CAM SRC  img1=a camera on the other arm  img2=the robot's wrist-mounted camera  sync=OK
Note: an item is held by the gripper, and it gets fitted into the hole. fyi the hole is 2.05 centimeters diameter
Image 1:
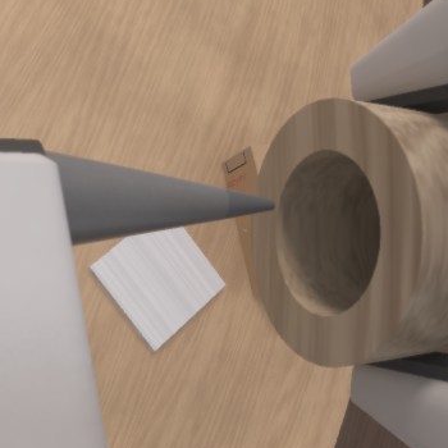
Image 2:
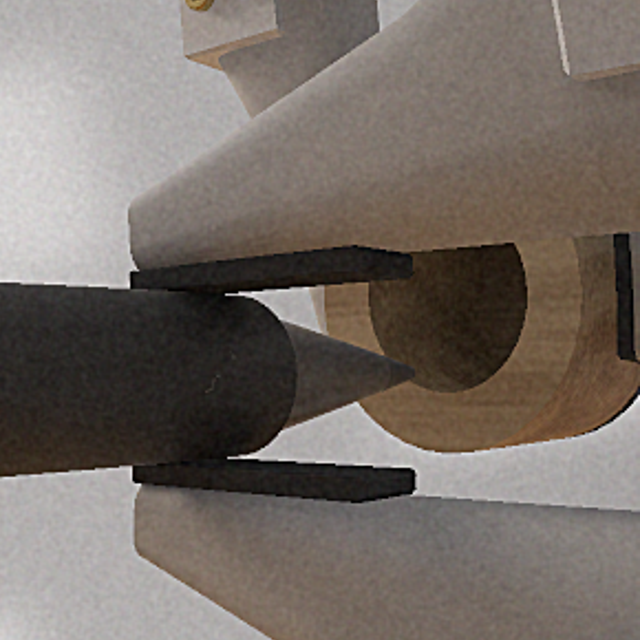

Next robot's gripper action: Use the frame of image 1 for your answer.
Move the item 3 mm down in the image and 8 mm toward the camera. Then slide it straight in.
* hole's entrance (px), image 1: (323, 232)
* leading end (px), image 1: (272, 205)
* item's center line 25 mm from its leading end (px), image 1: (95, 201)
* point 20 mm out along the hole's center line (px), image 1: (181, 232)
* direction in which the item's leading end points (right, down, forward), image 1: [0.96, 0.00, 0.28]
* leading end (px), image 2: (410, 373)
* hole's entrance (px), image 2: (445, 295)
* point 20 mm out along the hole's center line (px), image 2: (351, 285)
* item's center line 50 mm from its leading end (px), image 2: (93, 377)
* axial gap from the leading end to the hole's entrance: 2 mm
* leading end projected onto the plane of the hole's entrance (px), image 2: (419, 372)
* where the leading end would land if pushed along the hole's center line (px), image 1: (284, 205)
